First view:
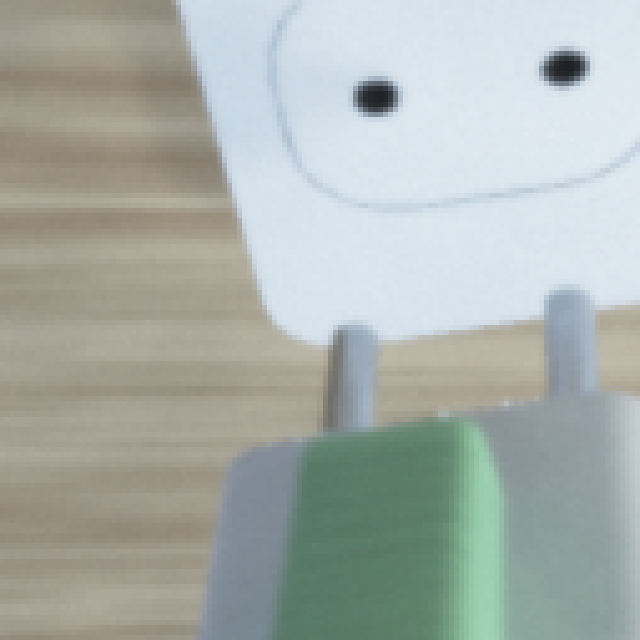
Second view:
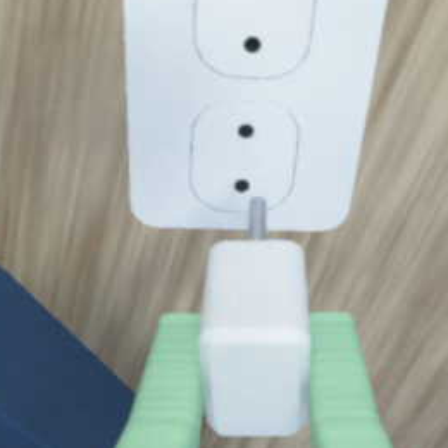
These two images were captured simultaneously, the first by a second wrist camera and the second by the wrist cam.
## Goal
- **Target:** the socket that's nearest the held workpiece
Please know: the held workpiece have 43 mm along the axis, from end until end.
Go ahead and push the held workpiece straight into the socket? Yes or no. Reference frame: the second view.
No. Swing the held workpiece's tail end 4° right and 4° towards the camera, pivoting on its tip. Twist it 5° clockwise, as seen from its tail end. Move the held workpiece 2.8 mm left and 3.9 mm towards the camera. Then push it straight in.
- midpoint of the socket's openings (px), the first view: (470, 83)
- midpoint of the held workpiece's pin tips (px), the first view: (461, 319)
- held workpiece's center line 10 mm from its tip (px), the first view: (459, 406)
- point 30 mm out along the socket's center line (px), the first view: (498, 305)
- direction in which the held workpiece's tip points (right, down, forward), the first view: [0.00, -0.52, 0.86]
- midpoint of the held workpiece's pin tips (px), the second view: (258, 230)
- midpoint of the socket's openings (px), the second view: (243, 159)
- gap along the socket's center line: 27.8 mm
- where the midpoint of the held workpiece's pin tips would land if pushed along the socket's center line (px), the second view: (254, 169)
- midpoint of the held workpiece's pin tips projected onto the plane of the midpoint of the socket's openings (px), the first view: (440, 113)
